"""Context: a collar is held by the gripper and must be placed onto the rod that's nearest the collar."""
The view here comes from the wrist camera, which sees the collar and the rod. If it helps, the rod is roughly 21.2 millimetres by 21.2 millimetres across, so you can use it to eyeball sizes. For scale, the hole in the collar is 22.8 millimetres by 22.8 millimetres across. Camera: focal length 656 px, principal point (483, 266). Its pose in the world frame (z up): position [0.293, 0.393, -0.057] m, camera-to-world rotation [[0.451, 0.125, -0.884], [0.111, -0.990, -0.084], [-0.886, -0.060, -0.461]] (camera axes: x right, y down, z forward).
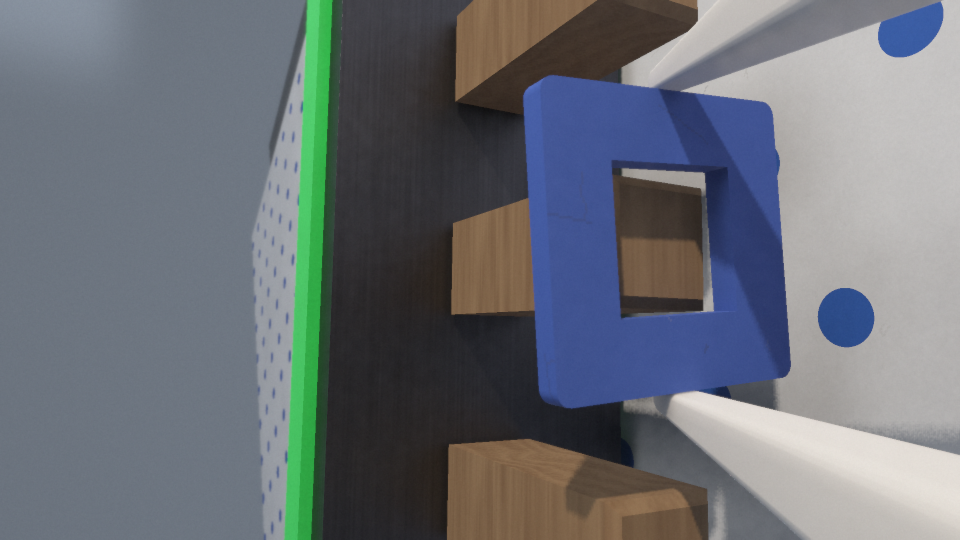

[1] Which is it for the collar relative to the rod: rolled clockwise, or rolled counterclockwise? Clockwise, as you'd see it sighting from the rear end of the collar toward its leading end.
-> Counterclockwise
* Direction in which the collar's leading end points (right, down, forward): [-0.45, 0.06, 0.89]

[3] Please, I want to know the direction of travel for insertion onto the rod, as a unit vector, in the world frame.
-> [-0.98, -0.21, 0.00]

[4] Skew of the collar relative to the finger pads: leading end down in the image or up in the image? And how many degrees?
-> Down, 4 degrees
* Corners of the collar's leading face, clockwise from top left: (521, 84), (748, 110), (767, 374), (538, 405)

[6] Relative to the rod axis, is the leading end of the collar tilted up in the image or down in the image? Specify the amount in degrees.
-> Up, 1 degree
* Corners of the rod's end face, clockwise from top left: (619, 183), (701, 195), (703, 299), (620, 295)

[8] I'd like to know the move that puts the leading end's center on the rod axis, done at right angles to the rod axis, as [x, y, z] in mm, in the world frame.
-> [-0.1, 0.3, -3.5]

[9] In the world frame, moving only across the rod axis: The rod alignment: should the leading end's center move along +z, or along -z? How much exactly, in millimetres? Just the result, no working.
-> -z, 3.5 mm

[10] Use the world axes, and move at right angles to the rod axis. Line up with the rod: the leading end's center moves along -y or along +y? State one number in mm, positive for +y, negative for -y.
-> +0.3
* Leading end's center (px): (655, 242)
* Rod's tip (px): (662, 243)

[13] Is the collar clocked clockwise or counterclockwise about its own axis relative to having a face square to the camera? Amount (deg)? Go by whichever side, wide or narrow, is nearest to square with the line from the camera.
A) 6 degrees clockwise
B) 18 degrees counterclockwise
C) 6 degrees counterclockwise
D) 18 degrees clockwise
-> A
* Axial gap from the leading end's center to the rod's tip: 2.0 mm

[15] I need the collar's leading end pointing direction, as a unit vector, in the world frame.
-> [-0.98, -0.19, -0.02]

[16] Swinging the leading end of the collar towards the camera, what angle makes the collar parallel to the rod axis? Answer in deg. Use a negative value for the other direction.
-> +1
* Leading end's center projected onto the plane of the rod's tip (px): (646, 243)

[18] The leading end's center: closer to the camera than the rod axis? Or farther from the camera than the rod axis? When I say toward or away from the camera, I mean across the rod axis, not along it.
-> Closer
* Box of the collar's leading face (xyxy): [521, 84, 767, 405]
